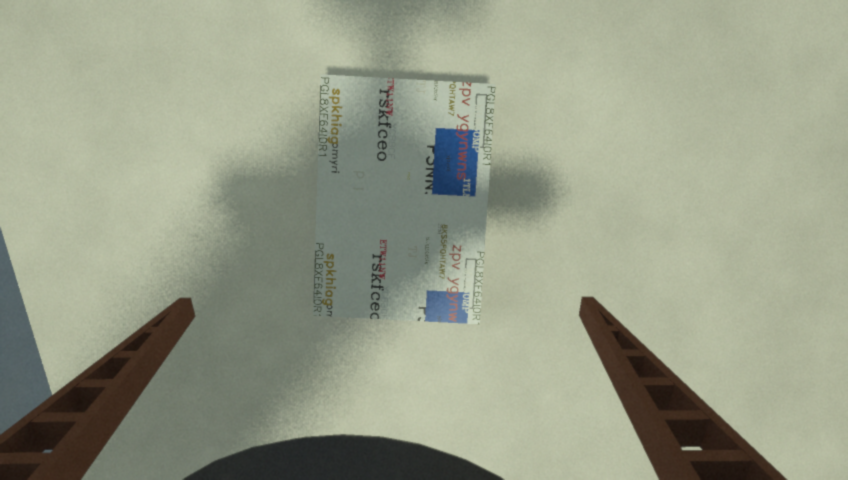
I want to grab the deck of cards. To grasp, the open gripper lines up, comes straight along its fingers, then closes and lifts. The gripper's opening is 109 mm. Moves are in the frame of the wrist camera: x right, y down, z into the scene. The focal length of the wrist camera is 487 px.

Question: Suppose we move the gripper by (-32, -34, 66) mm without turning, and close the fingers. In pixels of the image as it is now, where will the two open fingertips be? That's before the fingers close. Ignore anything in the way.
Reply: (192, 203) and (453, 203)

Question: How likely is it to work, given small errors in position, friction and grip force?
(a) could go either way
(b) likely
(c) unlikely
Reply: c

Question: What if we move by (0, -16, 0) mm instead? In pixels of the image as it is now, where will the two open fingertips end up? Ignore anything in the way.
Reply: (193, 249) and (580, 248)
